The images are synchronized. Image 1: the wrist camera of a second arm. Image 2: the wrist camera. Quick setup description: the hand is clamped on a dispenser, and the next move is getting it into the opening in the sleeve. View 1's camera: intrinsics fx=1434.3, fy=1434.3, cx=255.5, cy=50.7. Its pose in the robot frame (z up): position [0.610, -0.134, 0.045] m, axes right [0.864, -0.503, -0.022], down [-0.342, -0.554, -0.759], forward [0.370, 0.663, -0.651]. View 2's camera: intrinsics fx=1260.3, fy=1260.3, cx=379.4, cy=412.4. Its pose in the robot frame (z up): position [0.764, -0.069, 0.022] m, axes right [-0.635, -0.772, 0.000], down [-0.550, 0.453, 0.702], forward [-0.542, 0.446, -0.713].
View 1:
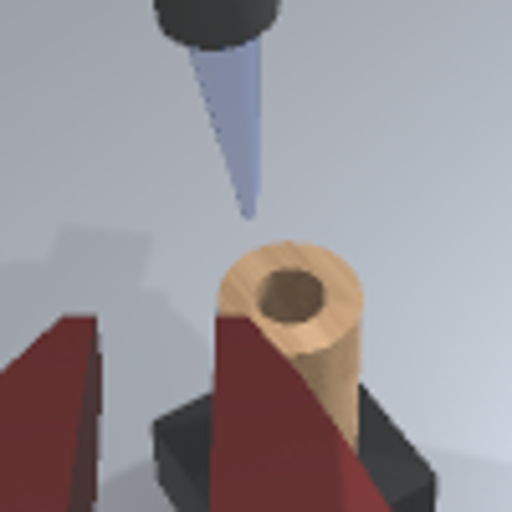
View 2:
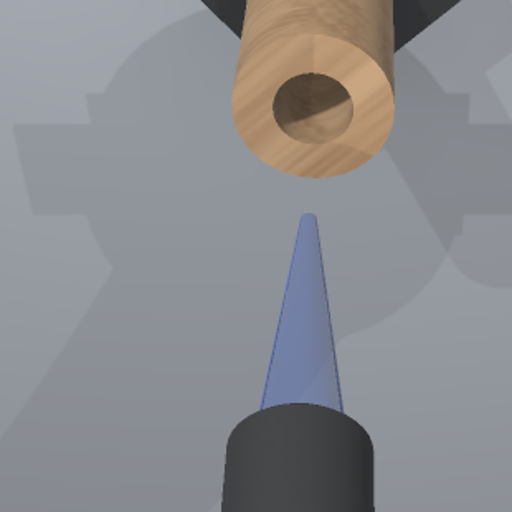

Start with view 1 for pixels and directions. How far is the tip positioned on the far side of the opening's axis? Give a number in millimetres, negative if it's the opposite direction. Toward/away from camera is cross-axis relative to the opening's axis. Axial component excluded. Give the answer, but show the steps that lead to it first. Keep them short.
View 1: tip at [249, 215], opening at [290, 296]
View 2: tip at [308, 219], opening at [313, 109]
Let g be the gap along the axis, d the offset away from view 1's camera, and s the offset to the right in view 1
s ≈ -6.5 mm
In view 1 it looks 13.2 mm out along the axis: 0.64 g + 0.77 d + 0.02 s = 13.2
In view 2 it looks 0.5 mm across the axis (right is positive): -0.96 d - 0.27 s = 0.5
Solving: g = 19.3 mm, d = 1.3 mm
Answer: 1.3

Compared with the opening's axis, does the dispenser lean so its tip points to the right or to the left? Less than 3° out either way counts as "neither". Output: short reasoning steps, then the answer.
Tip at [249, 215]
30 mm back along its center line: [229, 79]
If it were straight, that would be at [244, 78]
The difference has a component of 15.8 px to the left
At about 6.63 px/mm, that's 15.8 / 6.63 = 2.4 mm
Its back end leans asin(2.4 / 30) = 5° that way, so its tip points to the right
Answer: right

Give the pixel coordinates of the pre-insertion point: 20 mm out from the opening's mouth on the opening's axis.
[289, 216]

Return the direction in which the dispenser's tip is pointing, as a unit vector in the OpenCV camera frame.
[0.10, 0.75, 0.65]

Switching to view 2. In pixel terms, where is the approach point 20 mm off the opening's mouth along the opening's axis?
[307, 184]

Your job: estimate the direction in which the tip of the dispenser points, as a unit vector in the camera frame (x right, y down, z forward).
[-0.01, -0.76, 0.66]

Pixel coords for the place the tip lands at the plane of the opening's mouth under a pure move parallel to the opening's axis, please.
[313, 146]

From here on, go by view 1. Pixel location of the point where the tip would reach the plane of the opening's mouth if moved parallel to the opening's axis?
[252, 291]

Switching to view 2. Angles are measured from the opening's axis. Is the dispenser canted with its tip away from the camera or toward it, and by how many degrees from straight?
Tip toward the camera, 4°

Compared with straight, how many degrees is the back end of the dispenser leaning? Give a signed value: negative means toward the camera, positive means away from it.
+4°
